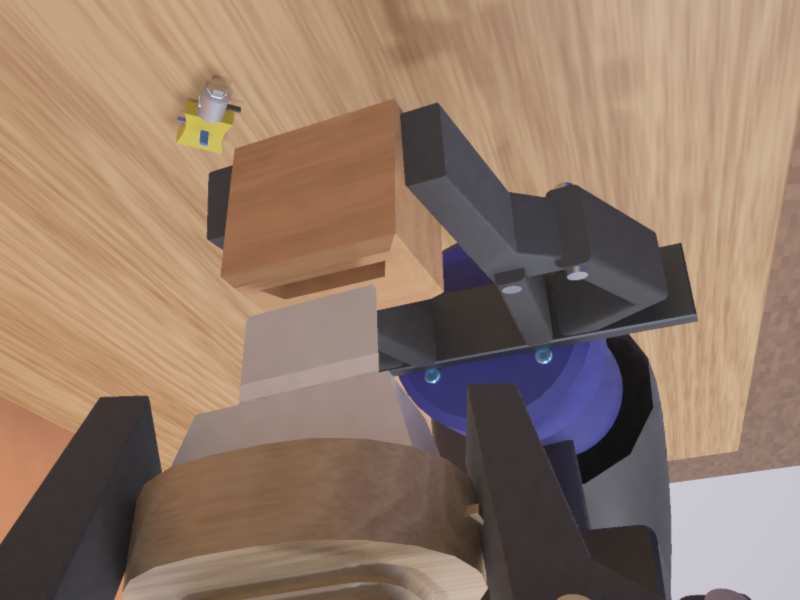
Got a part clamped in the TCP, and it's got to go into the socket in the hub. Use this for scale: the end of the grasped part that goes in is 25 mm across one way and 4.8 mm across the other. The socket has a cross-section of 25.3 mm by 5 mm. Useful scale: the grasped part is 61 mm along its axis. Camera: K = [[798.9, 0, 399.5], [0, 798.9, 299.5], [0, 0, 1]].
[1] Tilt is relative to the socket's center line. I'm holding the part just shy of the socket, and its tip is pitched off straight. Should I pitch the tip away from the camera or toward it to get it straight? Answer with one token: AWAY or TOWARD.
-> TOWARD
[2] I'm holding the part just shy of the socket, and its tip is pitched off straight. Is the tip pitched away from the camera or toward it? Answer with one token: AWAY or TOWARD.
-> AWAY
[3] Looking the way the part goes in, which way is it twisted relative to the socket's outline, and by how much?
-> Clockwise, 3°
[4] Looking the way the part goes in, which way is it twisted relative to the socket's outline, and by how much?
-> Clockwise, 3°
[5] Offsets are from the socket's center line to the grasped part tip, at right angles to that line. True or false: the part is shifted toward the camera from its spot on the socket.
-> False
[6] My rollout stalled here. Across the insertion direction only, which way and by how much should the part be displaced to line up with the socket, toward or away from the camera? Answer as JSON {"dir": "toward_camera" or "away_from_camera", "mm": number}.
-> {"dir": "toward_camera", "mm": 1.0}
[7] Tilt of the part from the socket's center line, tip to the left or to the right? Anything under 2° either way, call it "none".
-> none
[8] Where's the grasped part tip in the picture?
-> (315, 307)
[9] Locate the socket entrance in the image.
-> (327, 282)
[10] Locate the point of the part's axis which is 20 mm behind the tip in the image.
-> (312, 407)
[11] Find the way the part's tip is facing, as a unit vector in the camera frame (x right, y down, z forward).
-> [-0.04, -0.81, 0.59]
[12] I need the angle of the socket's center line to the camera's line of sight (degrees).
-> 61
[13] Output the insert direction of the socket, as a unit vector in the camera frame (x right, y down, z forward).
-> [-0.01, -0.88, 0.47]
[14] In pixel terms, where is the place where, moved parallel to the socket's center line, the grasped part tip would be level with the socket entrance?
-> (316, 284)
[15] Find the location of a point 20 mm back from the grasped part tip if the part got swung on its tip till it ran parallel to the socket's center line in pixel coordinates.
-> (310, 414)
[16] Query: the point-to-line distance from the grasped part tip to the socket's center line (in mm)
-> 2.2
